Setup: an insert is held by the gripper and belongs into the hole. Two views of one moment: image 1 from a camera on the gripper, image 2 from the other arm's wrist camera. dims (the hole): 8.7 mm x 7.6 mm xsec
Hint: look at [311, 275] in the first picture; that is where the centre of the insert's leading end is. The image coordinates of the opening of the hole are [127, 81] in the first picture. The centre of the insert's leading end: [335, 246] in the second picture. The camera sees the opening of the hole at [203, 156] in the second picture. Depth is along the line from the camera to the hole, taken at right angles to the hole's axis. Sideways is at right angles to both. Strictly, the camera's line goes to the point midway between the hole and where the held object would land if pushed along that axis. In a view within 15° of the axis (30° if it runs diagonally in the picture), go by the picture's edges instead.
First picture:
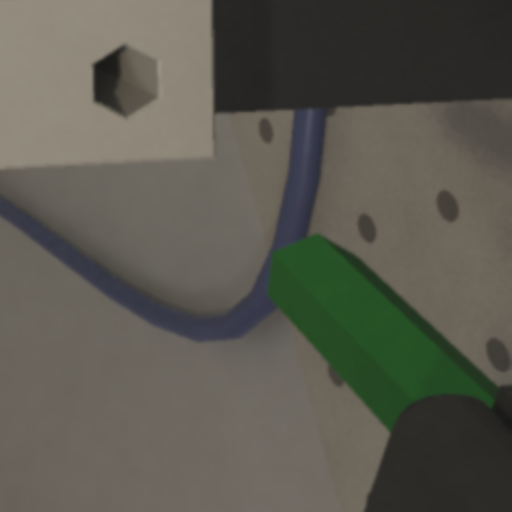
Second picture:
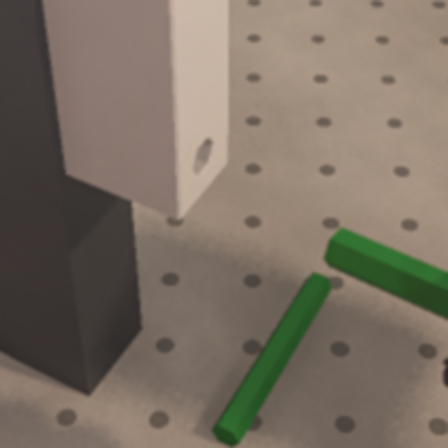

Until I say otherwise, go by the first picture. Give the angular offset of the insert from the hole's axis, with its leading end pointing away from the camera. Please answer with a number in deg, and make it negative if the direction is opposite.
1
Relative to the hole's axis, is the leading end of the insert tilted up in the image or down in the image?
up
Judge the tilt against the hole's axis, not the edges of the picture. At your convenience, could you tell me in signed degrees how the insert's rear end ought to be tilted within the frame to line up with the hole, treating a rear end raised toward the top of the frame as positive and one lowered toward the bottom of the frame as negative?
+10°
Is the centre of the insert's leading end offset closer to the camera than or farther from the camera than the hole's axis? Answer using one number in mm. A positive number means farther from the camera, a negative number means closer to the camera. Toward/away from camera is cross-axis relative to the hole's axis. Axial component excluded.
5.1
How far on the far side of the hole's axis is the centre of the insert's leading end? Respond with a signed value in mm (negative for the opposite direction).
5.1
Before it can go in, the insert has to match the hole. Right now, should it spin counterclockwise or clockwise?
counterclockwise
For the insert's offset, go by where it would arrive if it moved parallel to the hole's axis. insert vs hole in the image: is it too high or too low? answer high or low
low
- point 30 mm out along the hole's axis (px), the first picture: [278, 154]
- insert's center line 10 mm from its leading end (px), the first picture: [371, 336]
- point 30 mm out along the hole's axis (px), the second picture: [333, 206]
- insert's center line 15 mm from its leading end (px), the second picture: [404, 277]
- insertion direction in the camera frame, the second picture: [-0.87, -0.33, 0.37]
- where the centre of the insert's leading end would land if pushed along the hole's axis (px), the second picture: [179, 184]
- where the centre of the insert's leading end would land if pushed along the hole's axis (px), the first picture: [128, 163]
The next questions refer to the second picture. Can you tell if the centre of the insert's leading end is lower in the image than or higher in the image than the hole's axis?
lower
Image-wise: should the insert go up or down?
Up
